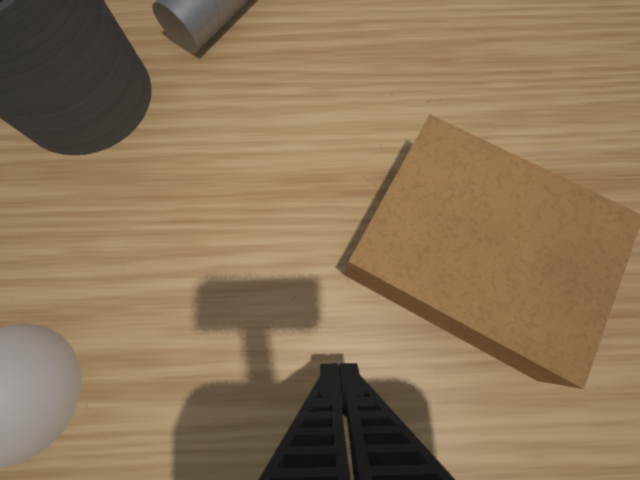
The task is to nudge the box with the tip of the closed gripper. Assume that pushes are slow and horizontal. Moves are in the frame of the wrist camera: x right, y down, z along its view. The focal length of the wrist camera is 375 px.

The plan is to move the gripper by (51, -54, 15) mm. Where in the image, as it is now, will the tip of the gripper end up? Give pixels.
(438, 251)

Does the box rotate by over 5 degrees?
Yes

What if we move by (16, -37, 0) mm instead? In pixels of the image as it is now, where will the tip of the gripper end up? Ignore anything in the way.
(374, 288)

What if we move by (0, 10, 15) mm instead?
(337, 379)

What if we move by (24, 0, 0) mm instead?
(390, 369)

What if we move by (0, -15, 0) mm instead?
(338, 336)

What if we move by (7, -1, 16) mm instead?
(351, 355)
